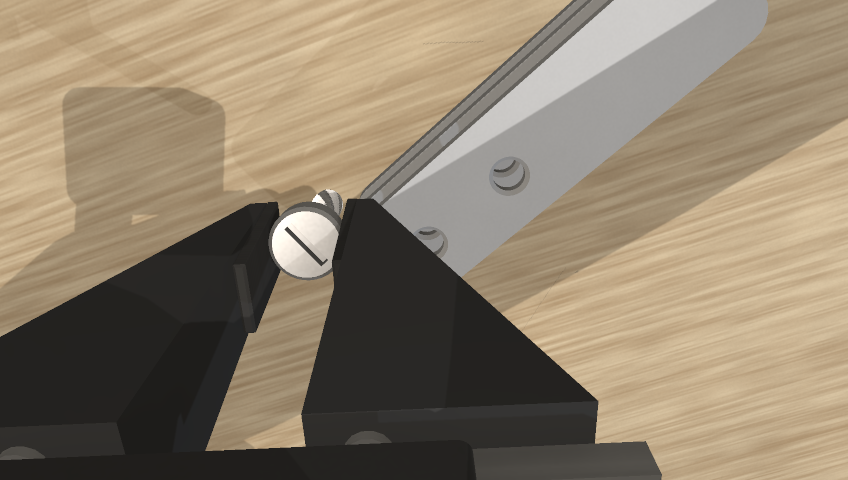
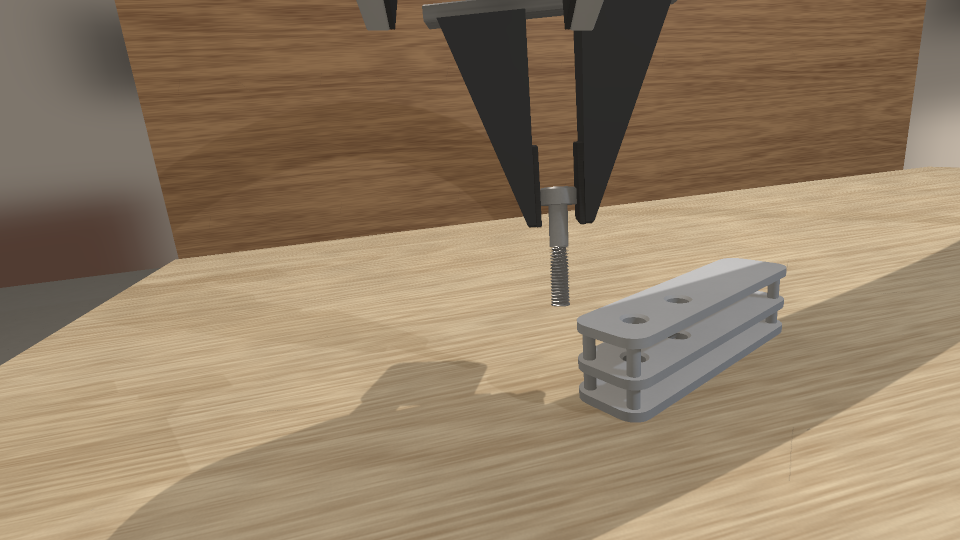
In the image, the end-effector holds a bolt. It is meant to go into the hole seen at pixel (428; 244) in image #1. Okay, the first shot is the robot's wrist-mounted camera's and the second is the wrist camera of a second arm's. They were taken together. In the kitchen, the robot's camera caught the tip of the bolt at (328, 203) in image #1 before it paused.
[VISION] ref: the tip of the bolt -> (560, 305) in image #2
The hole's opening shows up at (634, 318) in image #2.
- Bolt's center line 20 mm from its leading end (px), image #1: (321, 217)
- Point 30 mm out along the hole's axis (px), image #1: (431, 295)
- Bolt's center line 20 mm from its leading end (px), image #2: (559, 257)
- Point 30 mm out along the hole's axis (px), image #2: (634, 242)
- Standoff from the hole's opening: 2.1 mm
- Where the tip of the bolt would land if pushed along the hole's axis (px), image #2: (560, 309)
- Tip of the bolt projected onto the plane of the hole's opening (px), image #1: (329, 200)

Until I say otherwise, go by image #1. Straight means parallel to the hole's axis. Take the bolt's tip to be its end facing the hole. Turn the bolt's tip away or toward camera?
toward

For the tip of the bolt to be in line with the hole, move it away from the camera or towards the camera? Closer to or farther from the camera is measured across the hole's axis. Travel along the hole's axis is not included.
Away

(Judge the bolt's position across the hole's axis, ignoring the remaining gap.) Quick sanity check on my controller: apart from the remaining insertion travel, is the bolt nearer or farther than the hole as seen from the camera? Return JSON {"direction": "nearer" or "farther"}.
{"direction": "nearer"}

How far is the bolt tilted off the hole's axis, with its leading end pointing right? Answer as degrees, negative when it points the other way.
0

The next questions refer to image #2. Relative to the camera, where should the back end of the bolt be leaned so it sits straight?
Toward the camera

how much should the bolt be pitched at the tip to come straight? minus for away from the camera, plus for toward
-11°
